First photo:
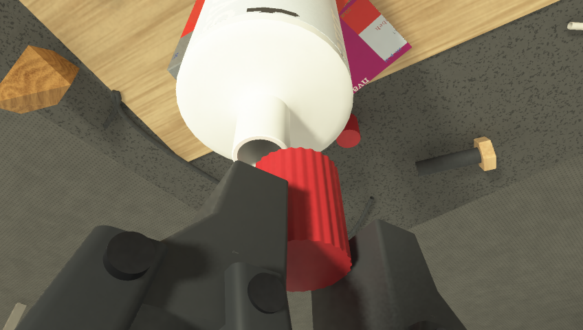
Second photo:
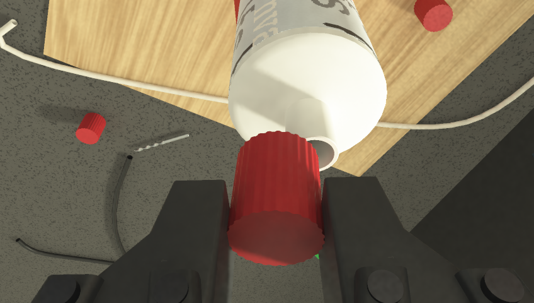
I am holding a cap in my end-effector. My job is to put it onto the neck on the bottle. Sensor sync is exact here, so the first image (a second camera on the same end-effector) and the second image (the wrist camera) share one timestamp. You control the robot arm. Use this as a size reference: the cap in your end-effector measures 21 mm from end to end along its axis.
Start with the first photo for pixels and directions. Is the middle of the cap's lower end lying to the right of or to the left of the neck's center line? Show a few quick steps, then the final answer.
Leading end at (294, 178), neck at (261, 157)
Gap along the axis ≈ 1.7 mm
Pushed straight on, it lands at (294, 172)
Its miss has a component of 33.8 px right
Scale that way ≈ 4.8 px/mm
Offset = 33.8 / 4.8 = 7.0 mm
Final answer: right
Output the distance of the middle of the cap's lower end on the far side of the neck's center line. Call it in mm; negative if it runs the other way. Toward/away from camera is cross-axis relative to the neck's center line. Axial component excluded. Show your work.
The first photo: leading end at (294, 178), neck at (261, 157)
The second photo: leading end at (277, 161), neck at (312, 155)
Let g be the gap along the axis, d the offset away from the first photo's camera, and s the offset to the right in the first photo
s ≈ 7.1 mm
In the first photo it looks 3.8 mm out along the axis: 0.69 g + 0.72 d - 0.05 s = 3.8
In the second photo it looks 0.3 mm out along the axis: 0.72 g - 0.65 d + 0.24 s = 0.3
Solving: g = 1.7 mm, d = 4.1 mm
Final answer: 4.1
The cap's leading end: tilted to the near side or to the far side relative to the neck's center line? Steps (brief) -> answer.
Leading end at (294, 178)
20 mm back along its center line: (298, 264)
If it were straight, that would be at (295, 262)
The difference has a component of 2.4 px to the far side
At about 3.11 px/mm, that's 2.4 / 3.11 = 0.8 mm
Its tail end leans asin(0.8 / 20) = 2° that way, so its leading end points to the near side
Final answer: near side
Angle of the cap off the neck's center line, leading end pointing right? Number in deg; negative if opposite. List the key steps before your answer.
Leading end at (294, 178)
20 mm back along its center line: (298, 264)
If it were straight, that would be at (295, 262)
The difference has a component of 3.6 px right
At about 5.75 px/mm, that's 3.6 / 5.75 = 0.6 mm
Its tail end leans asin(0.6 / 20) = 2° that way, so its leading end points left
Final answer: -2
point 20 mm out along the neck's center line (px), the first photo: (254, 239)
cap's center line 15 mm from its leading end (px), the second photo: (275, 215)
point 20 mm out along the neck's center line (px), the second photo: (322, 230)
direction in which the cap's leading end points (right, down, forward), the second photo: [0.05, -0.68, 0.73]
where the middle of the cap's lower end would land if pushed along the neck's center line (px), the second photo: (277, 156)
